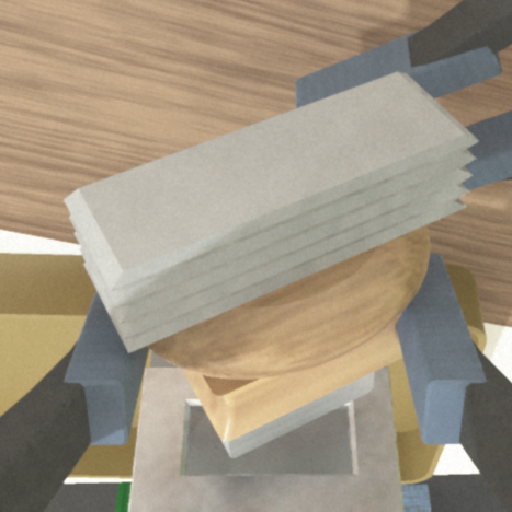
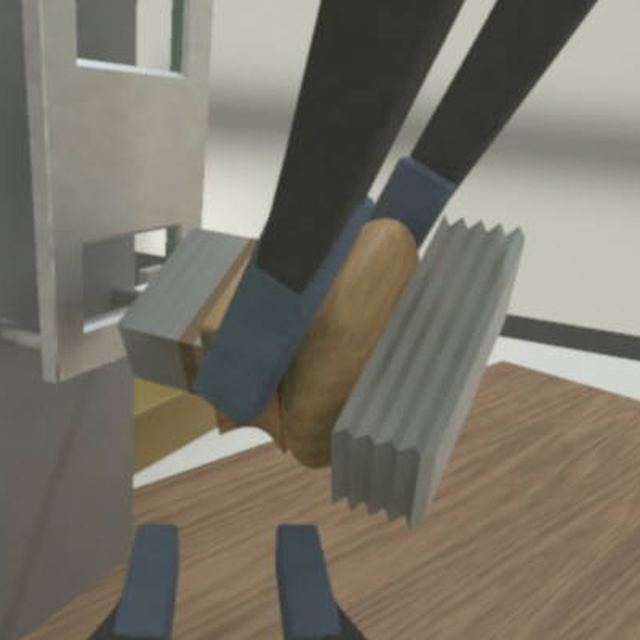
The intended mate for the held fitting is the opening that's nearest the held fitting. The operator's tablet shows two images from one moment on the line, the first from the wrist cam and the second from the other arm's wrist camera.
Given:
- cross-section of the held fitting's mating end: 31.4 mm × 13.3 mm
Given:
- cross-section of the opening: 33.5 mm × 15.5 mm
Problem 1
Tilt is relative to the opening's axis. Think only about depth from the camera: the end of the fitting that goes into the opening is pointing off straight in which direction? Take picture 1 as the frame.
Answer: Toward the camera
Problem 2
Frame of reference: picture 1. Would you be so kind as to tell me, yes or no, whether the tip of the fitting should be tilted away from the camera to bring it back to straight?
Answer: Yes
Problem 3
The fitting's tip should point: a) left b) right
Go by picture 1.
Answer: a
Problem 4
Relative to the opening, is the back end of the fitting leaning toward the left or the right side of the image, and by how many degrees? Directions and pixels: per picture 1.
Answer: Toward the left side, 2 degrees
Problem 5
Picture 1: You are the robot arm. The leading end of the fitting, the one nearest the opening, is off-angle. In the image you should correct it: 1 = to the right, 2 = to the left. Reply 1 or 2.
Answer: 2
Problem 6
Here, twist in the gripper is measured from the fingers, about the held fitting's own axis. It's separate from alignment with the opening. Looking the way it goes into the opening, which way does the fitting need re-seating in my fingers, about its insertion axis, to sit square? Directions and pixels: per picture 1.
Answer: Clockwise
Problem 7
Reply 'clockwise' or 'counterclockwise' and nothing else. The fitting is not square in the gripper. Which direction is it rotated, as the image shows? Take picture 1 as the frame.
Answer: counterclockwise
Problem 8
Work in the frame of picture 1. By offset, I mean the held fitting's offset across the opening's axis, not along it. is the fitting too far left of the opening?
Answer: no
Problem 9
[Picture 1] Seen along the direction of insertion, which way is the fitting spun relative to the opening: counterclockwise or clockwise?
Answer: It's spun counterclockwise.
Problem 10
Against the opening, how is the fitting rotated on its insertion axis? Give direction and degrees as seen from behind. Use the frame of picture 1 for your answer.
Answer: Anticlockwise 28°
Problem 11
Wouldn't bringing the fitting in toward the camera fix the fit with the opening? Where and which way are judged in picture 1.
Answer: Yes
